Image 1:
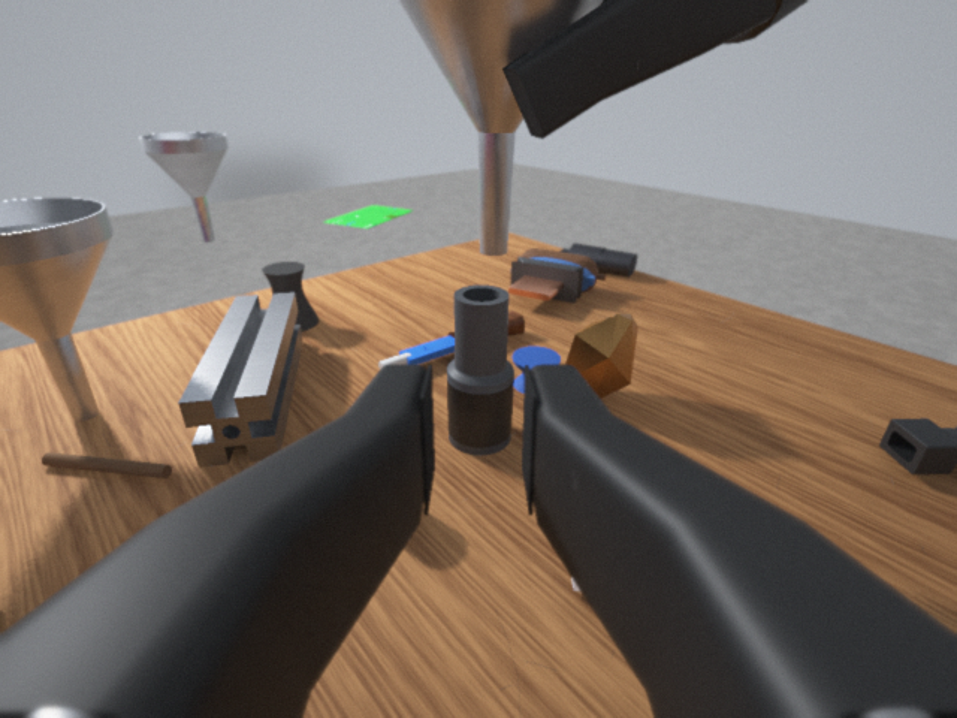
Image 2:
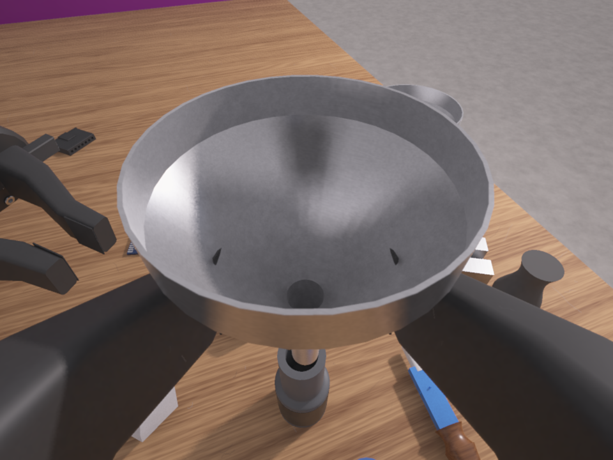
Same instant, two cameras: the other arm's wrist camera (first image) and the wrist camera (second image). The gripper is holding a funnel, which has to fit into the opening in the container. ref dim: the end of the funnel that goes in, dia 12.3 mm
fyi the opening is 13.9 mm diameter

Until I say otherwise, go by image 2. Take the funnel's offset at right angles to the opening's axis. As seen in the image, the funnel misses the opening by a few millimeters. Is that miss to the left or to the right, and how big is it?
To the right, 1.4 mm
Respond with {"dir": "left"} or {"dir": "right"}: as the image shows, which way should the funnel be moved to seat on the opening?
{"dir": "left"}
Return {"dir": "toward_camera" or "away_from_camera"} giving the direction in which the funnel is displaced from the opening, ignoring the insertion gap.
{"dir": "toward_camera"}
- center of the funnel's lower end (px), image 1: [493, 251]
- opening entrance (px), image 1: [481, 294]
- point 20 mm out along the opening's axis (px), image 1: [482, 240]
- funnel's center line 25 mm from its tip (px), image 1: [495, 179]
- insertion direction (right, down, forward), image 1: [-0.01, 0.88, 0.48]
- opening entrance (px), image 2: [301, 354]
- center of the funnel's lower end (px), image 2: [305, 351]
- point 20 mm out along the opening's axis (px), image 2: [301, 333]
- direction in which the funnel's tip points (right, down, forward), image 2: [0.00, 0.66, 0.75]
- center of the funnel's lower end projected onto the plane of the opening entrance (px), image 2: [305, 366]
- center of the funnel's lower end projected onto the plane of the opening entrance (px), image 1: [492, 291]
